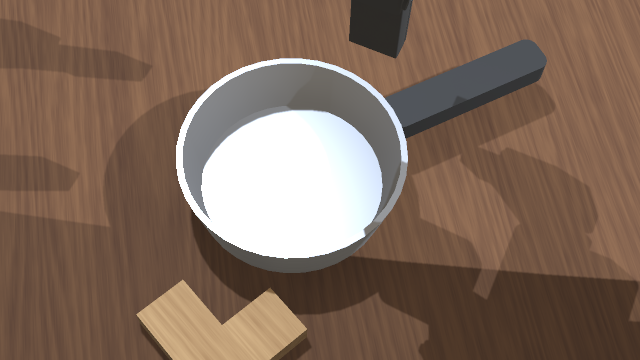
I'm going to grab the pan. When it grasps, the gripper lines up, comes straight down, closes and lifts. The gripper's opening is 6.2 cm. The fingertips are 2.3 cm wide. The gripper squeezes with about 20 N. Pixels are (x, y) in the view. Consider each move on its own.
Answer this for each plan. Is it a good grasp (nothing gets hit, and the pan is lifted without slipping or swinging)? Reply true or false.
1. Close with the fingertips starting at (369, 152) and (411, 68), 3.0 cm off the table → false
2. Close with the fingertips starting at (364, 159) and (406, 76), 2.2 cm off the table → false
